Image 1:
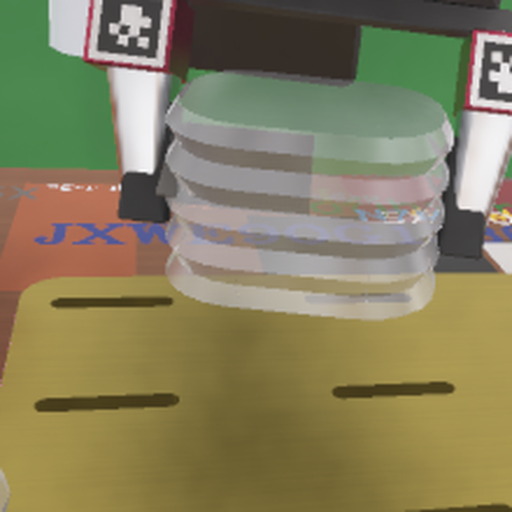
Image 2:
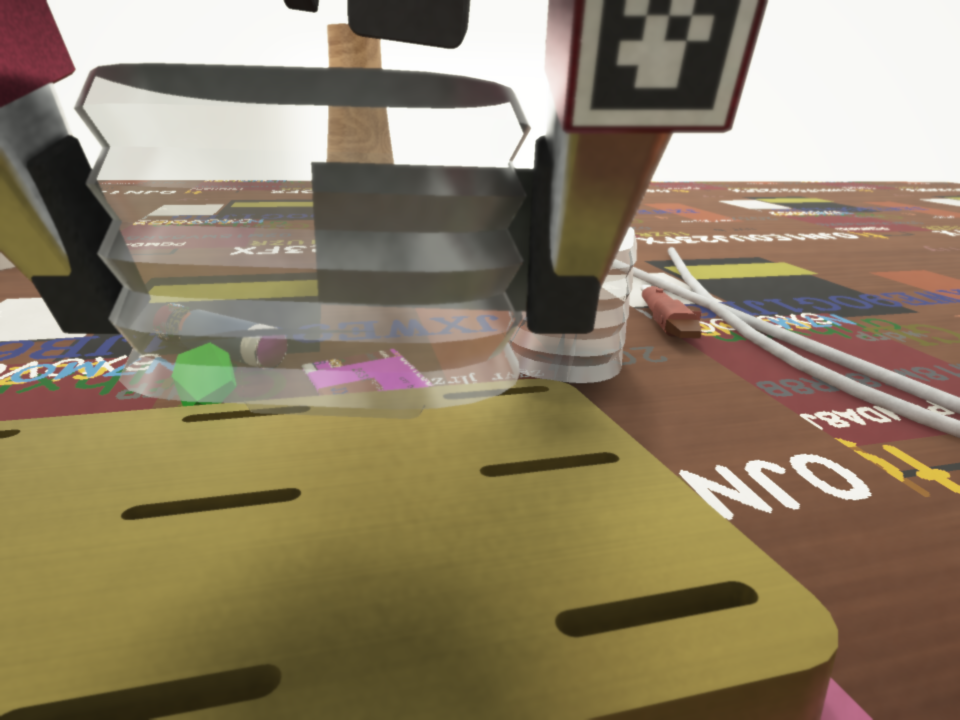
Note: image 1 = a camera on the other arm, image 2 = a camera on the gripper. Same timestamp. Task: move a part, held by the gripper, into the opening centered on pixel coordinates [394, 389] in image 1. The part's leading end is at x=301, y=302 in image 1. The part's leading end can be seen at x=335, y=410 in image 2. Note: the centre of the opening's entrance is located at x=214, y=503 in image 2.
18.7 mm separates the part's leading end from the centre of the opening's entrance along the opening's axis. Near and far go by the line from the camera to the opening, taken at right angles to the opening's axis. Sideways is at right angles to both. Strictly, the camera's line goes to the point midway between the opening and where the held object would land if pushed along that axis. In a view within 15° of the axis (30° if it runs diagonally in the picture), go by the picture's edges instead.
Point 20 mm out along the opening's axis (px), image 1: x=405, y=314
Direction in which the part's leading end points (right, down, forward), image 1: [-0.11, 0.91, 0.39]
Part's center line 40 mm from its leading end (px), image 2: x=321, y=144
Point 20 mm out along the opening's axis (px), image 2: x=197, y=396
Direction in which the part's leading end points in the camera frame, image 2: [-0.03, 0.95, 0.30]
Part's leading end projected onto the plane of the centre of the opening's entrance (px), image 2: x=343, y=512
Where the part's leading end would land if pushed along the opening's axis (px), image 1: x=294, y=372

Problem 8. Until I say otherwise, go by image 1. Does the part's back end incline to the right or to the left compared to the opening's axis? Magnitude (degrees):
Left, 1°

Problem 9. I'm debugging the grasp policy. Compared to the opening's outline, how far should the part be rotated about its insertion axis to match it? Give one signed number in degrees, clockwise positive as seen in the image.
-16°

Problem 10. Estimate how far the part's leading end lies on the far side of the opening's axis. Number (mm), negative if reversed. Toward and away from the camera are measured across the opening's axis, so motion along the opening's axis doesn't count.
+2

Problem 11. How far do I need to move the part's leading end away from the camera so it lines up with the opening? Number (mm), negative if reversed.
-2

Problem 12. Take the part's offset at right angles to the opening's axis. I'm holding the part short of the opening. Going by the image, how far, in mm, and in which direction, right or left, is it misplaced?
23 mm, left

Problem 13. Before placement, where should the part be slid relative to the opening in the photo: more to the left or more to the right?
It should be slid more to the right.

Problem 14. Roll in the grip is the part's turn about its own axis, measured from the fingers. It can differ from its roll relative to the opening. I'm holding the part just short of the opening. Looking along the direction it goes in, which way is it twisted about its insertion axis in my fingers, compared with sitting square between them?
Clockwise

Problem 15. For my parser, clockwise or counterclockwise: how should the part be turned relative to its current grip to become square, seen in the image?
counterclockwise

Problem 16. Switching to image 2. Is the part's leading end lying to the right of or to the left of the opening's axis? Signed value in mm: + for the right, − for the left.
+20
